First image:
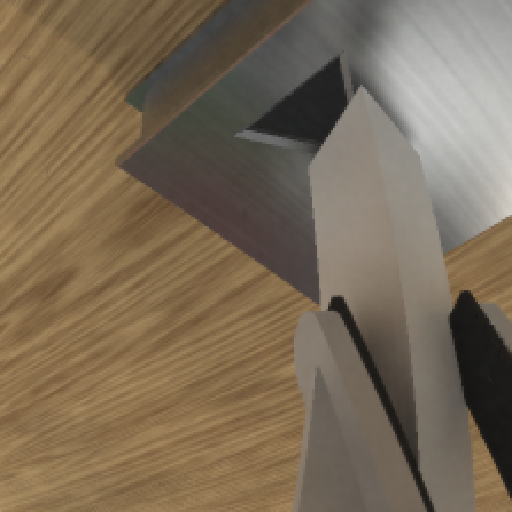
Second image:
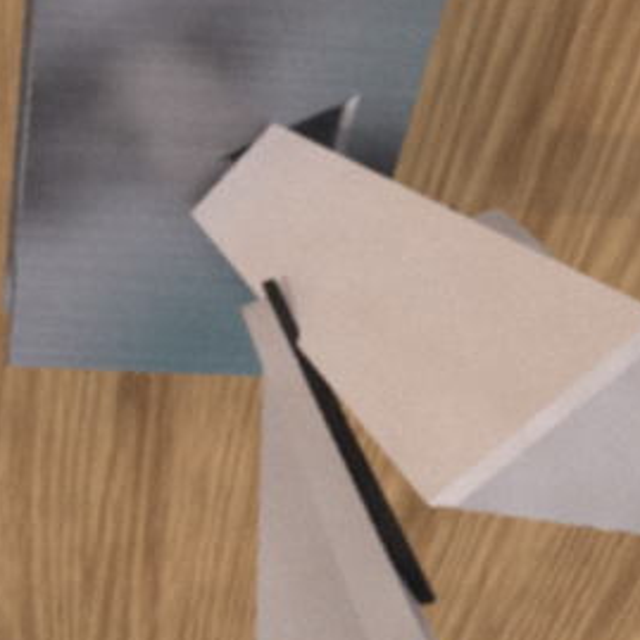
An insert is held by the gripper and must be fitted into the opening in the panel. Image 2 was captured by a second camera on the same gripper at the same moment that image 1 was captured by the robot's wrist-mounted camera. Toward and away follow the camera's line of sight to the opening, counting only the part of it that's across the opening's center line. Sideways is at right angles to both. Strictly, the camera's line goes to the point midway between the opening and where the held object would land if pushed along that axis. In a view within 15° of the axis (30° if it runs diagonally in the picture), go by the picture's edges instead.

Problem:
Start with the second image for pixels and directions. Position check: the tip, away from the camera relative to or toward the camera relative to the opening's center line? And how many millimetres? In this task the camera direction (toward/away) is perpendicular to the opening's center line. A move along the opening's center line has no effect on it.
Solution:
3.1 mm toward
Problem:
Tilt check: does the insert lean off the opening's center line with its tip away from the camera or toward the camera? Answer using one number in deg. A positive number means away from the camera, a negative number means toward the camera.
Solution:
5.3
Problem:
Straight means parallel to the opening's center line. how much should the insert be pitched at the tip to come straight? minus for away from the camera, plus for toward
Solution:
+5.3°
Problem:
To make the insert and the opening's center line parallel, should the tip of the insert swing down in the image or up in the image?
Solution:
up
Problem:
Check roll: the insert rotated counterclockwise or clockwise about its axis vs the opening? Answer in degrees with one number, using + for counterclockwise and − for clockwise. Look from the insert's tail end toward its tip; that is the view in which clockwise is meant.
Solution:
25.7
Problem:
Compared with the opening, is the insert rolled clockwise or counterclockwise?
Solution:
counterclockwise
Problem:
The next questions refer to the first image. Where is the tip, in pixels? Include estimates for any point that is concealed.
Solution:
(362,134)
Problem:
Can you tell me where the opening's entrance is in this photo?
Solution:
(315,119)
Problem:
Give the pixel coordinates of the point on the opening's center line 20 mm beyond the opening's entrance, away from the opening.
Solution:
(334,215)
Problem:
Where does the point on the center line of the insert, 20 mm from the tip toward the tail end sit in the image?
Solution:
(382,240)
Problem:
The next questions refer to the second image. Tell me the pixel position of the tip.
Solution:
(254,188)
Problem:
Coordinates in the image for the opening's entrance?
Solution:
(299,163)
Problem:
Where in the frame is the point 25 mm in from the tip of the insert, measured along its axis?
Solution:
(330,248)
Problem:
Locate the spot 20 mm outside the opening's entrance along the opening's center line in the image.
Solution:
(371,215)
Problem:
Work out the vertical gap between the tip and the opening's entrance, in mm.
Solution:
1.1
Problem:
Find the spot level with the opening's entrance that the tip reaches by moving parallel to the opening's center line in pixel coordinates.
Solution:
(251,185)
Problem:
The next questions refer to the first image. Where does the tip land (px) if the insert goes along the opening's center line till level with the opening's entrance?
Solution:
(361,129)
